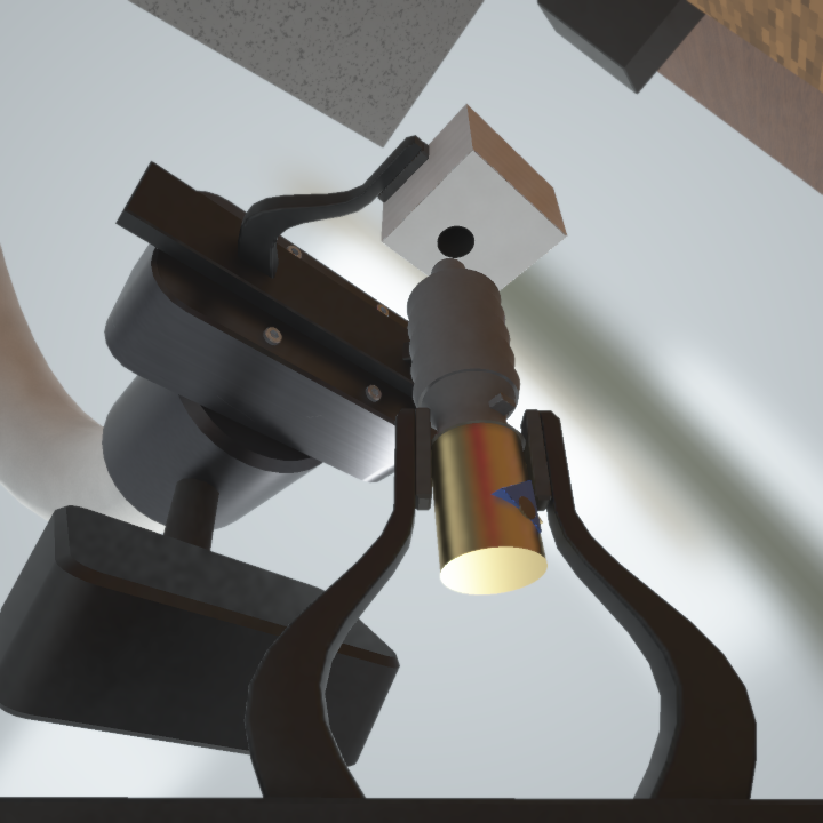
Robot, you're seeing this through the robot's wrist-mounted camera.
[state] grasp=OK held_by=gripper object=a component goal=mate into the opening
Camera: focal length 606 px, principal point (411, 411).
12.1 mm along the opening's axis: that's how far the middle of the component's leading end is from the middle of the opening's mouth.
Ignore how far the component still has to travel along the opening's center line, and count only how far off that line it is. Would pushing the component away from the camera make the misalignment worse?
No

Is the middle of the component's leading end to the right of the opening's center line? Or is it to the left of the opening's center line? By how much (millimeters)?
2 mm left

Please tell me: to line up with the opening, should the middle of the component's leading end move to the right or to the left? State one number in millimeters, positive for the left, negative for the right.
-2

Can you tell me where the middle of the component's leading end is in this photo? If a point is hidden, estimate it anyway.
(448, 271)

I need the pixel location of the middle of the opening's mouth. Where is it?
(455, 242)

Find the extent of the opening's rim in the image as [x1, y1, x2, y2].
[437, 225, 474, 258]

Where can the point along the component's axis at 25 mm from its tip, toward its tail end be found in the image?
(461, 356)

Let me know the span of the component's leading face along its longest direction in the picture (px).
32

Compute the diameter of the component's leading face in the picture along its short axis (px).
26

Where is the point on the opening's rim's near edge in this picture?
(454, 225)

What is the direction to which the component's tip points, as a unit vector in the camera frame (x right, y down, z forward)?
[-0.05, -0.77, 0.64]

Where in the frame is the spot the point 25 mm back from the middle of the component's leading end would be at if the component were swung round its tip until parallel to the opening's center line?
(453, 355)

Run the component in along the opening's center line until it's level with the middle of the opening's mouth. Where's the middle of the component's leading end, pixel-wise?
(446, 237)

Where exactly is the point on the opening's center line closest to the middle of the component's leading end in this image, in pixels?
(458, 275)
